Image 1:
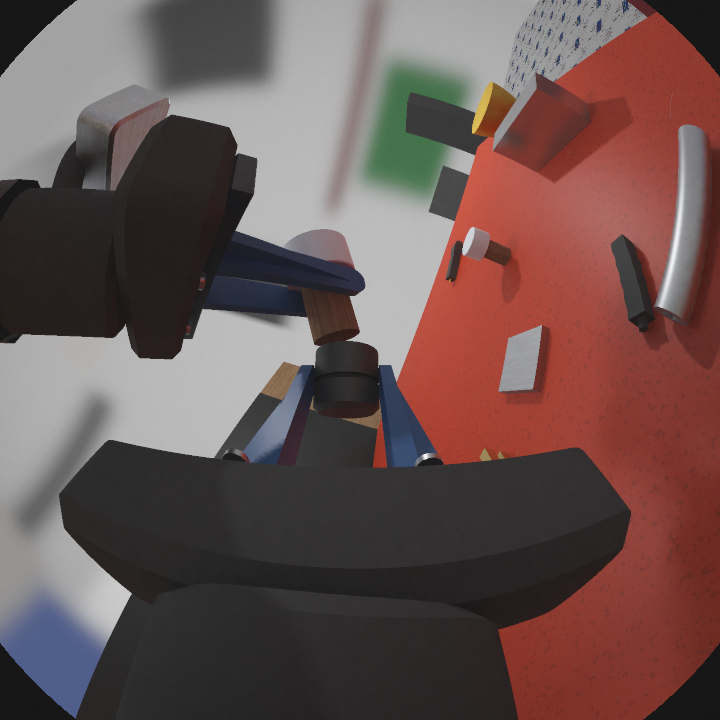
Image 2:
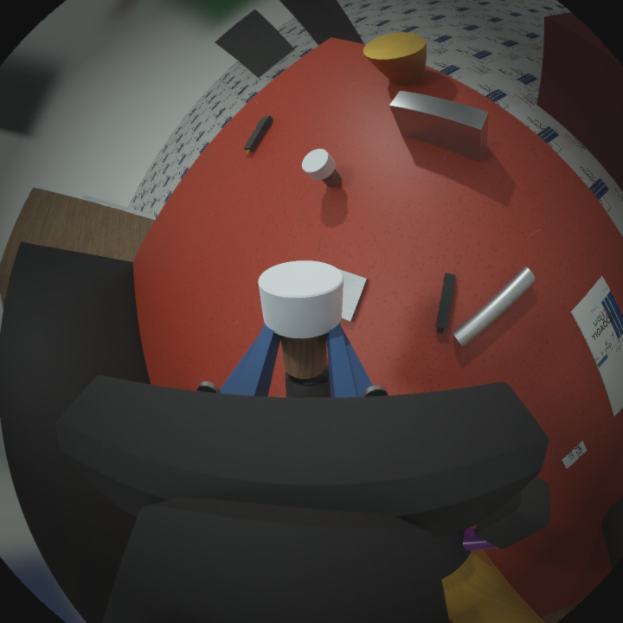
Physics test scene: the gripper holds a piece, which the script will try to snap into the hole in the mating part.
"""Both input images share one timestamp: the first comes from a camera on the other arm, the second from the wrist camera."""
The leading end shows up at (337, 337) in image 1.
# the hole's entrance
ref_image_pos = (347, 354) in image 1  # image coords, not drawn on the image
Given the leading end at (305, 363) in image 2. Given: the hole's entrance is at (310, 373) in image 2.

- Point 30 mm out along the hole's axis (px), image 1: (348, 292)
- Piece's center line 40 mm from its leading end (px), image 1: (315, 256)
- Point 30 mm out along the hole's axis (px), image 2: (309, 313)
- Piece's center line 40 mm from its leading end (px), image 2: (301, 285)
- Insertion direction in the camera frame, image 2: [0.01, 0.97, 0.22]
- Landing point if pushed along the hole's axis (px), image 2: (305, 376)
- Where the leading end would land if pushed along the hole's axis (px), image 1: (336, 353)
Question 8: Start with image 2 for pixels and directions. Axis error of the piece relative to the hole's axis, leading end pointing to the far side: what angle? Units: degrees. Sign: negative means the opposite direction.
+19.9
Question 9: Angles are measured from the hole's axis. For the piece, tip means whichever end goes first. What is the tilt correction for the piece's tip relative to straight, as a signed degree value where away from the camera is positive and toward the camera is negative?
-19.9°
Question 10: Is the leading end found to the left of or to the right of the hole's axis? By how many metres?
Left, 0.0025 m
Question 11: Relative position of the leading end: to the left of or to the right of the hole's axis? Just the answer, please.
Left
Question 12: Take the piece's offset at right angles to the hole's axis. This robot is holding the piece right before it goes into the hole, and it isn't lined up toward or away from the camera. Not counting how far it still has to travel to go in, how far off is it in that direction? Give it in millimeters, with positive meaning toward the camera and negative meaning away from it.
+3.5 mm
